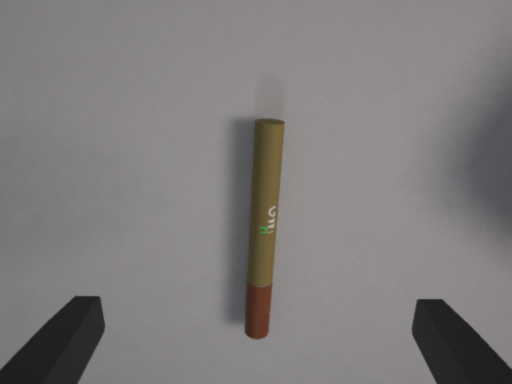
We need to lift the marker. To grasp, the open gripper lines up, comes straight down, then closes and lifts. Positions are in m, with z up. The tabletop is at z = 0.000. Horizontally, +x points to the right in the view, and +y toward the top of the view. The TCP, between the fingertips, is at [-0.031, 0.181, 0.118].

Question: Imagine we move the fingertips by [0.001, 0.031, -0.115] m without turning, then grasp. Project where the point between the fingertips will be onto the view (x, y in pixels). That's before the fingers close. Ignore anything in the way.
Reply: [261, 132]

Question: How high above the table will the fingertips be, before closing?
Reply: 0.003 m

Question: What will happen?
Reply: It's held firmly, and lifts cleanly.

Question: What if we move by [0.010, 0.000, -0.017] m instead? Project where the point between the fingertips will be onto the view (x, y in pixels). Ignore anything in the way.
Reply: [285, 282]

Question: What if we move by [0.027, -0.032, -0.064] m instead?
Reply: [313, 280]

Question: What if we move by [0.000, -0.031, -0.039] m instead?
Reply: [258, 312]

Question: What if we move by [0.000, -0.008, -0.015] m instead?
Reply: [258, 304]

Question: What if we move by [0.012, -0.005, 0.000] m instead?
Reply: [294, 325]
